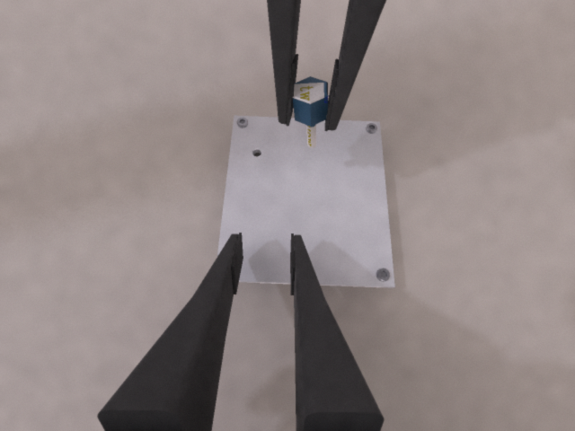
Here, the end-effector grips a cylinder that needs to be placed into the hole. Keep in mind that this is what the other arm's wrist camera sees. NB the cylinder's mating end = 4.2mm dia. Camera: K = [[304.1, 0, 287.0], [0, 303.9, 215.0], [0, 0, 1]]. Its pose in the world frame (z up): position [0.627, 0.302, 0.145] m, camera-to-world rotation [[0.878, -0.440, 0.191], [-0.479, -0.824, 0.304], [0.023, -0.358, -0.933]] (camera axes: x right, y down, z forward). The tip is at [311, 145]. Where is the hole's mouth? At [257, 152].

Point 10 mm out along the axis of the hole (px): [255, 142]
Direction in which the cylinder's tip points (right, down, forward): [0.09, 0.48, 0.87]
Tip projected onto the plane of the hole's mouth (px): [307, 169]

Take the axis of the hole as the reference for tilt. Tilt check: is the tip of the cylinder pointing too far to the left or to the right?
right

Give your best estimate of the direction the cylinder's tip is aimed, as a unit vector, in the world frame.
[0.03, -0.17, -0.98]

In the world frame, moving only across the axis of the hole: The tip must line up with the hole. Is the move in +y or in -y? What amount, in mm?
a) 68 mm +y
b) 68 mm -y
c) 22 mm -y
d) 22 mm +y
d

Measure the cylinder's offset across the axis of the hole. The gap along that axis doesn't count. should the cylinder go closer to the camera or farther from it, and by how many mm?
farther from the camera, 10 mm

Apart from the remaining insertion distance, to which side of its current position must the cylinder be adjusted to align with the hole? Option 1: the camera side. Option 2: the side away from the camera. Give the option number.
2

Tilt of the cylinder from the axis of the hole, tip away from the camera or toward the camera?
Toward

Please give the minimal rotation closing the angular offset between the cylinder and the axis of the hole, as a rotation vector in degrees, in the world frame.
[10, 2, 0]

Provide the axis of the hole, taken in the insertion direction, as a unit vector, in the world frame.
[0.00, 0.00, -1.00]

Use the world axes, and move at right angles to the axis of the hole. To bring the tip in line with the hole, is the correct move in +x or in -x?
-x

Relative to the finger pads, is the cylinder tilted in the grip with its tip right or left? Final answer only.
Right
